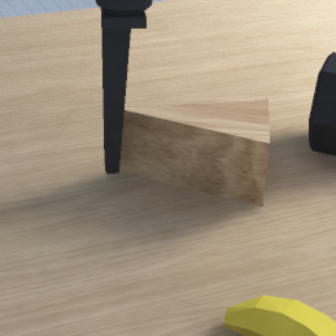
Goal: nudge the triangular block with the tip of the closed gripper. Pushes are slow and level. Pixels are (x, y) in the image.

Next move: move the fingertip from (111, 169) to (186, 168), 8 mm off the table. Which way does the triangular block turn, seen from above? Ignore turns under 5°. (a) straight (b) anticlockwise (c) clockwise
c
